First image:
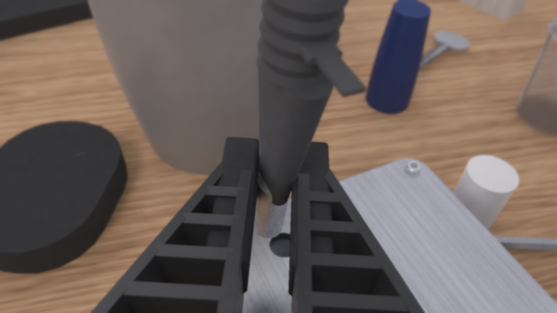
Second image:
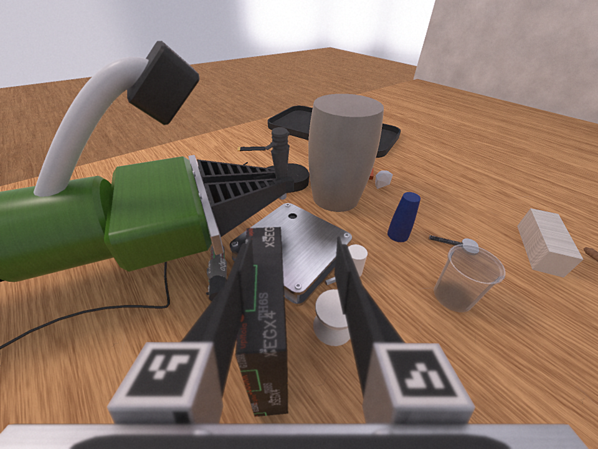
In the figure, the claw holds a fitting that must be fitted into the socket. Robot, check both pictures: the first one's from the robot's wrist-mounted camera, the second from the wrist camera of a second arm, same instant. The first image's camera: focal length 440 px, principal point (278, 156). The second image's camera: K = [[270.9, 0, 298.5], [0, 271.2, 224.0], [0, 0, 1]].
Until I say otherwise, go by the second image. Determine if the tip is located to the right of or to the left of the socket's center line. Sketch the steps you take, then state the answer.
Tip at (282, 197), socket at (292, 216)
Gap along the axis ≈ 22.1 mm
Pushed straight in, it lands at (282, 215)
Its miss has a component of 9.8 px to the left
Scale that way ≈ 1.01 px/mm
Offset = 9.8 / 1.01 = 9.7 mm
Answer: left
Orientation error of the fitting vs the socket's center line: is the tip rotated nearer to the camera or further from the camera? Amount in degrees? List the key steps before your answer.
Tip at (282, 197)
50 mm back along its center line: (280, 149)
If it were straight, that would be at (281, 147)
The difference has a component of 2.4 px nearer to the camera
At about 0.56 px/mm, that's 2.4 / 0.56 = 4.3 mm
Its rear end leans asin(4.3 / 50) = 5° that way, so its tip points further from the camera
Answer: further, 5°
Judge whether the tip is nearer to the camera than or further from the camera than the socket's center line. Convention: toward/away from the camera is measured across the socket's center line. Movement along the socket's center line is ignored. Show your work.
The second image: tip at (282, 197), socket at (292, 216)
The first image: tip at (267, 225), socket at (283, 244)
Let g be the gap along the axis, d the offset away from the second image's camera, and s the offset to the right in the second image
s ≈ -9.7 mm
In the second image it looks 17.7 mm out along the axis: 0.77 g + 0.64 d + 0.02 s = 17.7
In the first image it looks -4.6 mm across the axis (right is positive): -0.94 d + 0.34 s = -4.6
Solving: g = 22.1 mm, d = 1.4 mm
Answer: further
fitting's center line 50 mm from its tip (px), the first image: (293, 69)
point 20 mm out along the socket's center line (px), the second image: (292, 199)
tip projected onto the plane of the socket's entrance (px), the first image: (266, 269)
